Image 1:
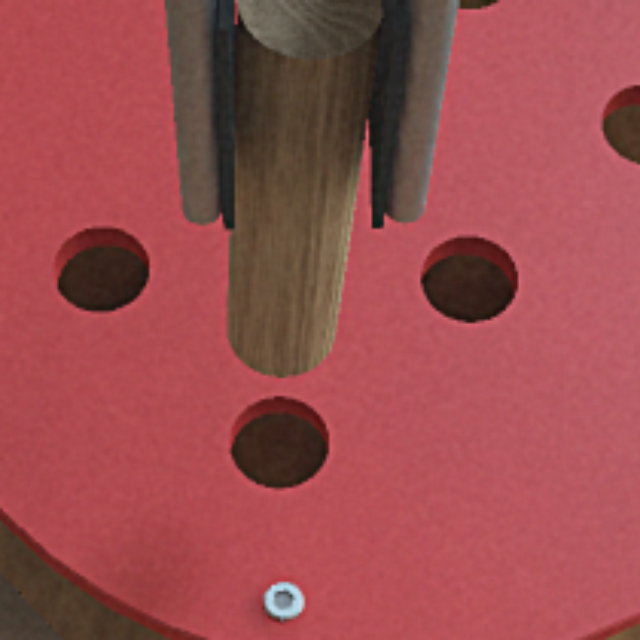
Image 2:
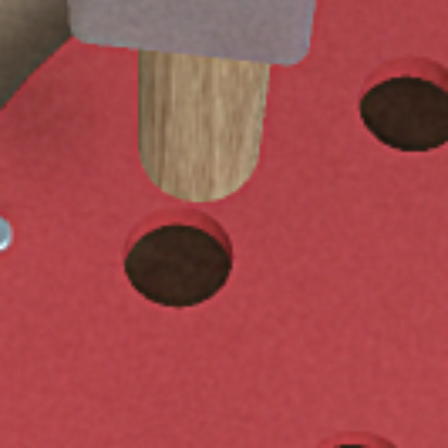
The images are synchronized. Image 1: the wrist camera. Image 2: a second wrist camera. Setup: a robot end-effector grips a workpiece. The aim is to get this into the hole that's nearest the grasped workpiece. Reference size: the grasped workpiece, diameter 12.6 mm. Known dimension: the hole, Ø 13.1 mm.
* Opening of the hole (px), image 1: [279, 442]
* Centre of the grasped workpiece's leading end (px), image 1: [281, 328]
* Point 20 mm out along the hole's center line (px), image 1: [281, 369]
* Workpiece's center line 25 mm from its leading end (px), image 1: [292, 202]
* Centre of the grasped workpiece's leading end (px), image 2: [199, 146]
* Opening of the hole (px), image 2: [177, 256]
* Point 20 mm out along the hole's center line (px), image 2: [179, 173]
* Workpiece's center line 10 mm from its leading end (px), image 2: [202, 99]
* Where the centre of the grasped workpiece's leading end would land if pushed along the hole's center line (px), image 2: [194, 258]
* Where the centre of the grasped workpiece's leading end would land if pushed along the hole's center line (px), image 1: [279, 428]
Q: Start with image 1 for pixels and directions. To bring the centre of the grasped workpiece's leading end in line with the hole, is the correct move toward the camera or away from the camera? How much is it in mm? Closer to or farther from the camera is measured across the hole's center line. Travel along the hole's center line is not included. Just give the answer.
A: Toward, 2.0 mm
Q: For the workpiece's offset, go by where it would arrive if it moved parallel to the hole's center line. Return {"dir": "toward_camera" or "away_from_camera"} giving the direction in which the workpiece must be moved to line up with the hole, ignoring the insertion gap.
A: {"dir": "toward_camera"}
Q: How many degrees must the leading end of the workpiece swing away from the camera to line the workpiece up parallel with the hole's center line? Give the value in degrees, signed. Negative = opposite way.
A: 1
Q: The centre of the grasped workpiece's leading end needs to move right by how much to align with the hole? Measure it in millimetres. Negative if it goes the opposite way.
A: 0.1
